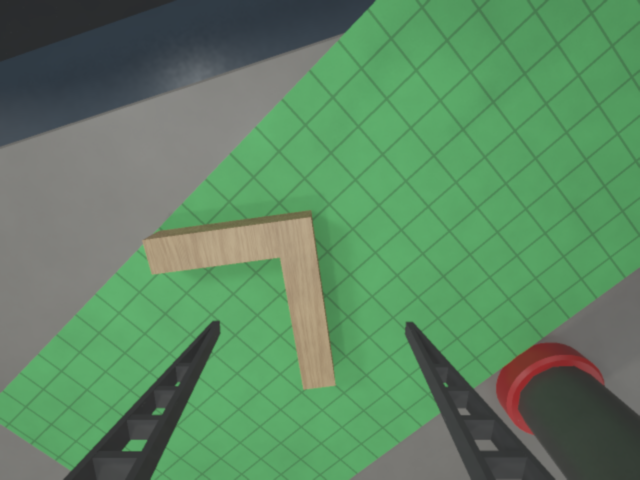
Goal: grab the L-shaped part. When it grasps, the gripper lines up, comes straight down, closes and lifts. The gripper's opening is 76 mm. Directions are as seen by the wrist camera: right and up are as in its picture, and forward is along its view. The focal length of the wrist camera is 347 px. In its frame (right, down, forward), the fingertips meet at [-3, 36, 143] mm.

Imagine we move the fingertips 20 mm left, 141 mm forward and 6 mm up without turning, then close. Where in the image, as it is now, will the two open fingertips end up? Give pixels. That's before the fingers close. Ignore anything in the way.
[245, 276] and [338, 277]

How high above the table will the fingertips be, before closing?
16 mm

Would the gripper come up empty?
No.

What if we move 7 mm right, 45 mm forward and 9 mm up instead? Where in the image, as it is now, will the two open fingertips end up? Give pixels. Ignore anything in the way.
[256, 290] and [396, 291]

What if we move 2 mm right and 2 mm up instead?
[225, 322] and [410, 323]

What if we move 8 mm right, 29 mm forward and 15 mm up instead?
[252, 281] and [406, 282]

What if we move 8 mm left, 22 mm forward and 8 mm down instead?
[216, 332] and [376, 332]
